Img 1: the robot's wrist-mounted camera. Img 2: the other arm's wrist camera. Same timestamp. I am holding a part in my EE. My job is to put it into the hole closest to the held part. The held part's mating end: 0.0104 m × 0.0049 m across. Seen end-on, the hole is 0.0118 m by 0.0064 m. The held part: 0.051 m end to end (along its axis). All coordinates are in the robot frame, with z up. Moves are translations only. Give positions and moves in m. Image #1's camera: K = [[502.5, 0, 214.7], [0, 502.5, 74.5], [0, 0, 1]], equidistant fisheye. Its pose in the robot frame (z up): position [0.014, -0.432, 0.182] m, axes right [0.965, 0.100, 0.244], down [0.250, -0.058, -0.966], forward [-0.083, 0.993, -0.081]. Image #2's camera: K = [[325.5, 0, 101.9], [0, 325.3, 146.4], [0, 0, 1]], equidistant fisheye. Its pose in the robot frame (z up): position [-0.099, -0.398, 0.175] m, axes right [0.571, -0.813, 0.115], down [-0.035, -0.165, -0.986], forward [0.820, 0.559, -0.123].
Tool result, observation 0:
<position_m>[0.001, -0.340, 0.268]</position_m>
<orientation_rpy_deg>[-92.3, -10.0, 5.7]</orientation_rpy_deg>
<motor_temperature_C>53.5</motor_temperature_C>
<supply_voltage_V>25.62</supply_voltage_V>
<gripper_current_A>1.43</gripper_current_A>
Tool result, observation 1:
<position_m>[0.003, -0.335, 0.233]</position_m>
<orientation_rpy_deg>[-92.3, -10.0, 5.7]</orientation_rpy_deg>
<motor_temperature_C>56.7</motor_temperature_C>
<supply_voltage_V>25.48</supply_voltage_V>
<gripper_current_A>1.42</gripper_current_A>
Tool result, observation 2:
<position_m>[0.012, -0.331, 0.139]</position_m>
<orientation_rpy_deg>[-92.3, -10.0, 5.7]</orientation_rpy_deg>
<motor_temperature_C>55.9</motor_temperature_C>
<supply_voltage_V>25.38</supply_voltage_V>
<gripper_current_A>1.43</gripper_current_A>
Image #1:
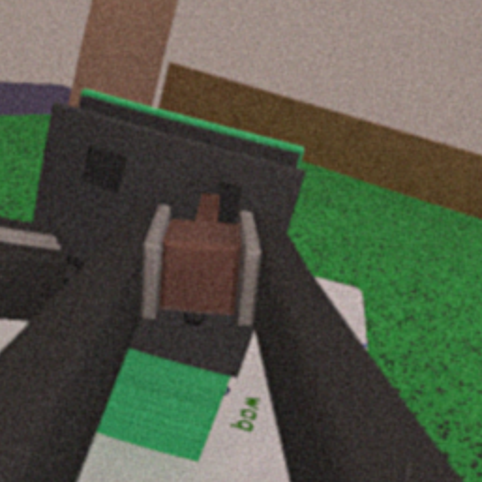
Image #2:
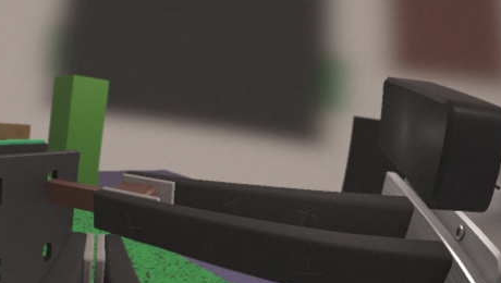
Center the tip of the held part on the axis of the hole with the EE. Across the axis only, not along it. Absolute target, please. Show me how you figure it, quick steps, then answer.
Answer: Now at [0.012, -0.331, 0.139]
Move by [0.004, 0.000, 0.003]
x: 0.012 + 0.004 = 0.016
y: -0.331 + 0.000 = -0.331
z: 0.139 + 0.003 = 0.142
So: [0.016, -0.331, 0.142]
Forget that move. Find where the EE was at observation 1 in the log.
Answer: [0.003, -0.335, 0.233]
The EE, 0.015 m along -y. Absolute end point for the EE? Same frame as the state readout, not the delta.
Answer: [0.012, -0.346, 0.139]
